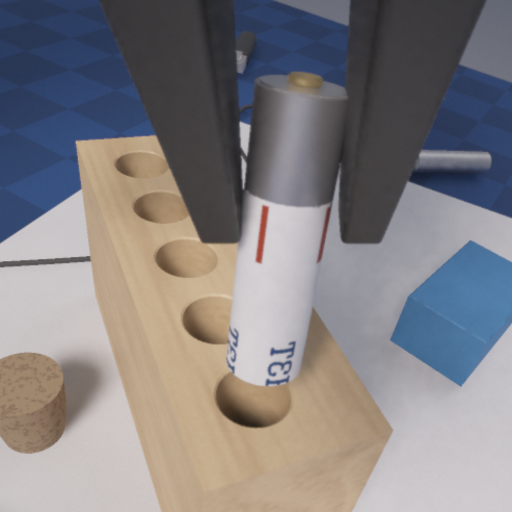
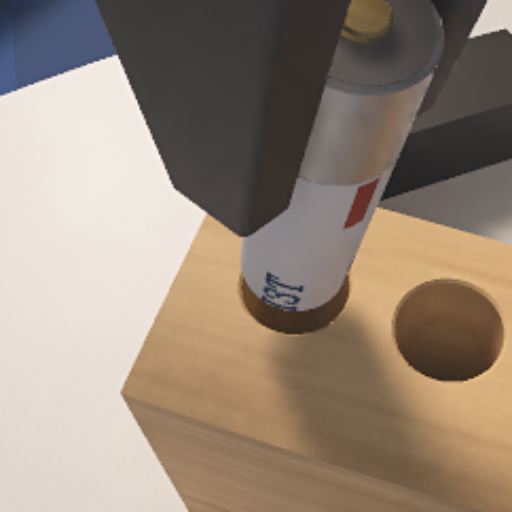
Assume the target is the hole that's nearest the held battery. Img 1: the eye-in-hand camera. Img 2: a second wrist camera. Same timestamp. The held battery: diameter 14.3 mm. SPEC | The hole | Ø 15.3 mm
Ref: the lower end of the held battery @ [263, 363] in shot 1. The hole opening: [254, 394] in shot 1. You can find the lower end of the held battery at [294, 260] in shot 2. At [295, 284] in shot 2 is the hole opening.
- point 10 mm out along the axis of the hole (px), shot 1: [259, 362]
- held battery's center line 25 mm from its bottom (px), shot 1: [281, 244]
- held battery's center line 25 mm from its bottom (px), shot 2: [319, 168]
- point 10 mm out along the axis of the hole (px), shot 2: [292, 246]
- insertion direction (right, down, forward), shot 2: [0.05, 0.48, 0.88]
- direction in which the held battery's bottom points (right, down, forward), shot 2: [-0.11, 0.34, 0.93]
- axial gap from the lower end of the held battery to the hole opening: 8 mm
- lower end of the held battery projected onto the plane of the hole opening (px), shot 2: [296, 292]
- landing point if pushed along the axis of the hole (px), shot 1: [258, 390]
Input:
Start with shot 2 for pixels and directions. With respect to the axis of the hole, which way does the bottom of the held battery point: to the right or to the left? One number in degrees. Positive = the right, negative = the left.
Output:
-8
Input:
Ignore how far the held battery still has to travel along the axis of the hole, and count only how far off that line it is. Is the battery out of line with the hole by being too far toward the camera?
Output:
Yes
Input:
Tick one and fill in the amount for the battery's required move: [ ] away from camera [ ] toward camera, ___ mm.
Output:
Away from camera, 1 mm
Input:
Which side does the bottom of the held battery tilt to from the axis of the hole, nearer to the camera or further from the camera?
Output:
further
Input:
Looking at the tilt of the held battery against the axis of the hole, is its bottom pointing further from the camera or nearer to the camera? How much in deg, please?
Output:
9° further
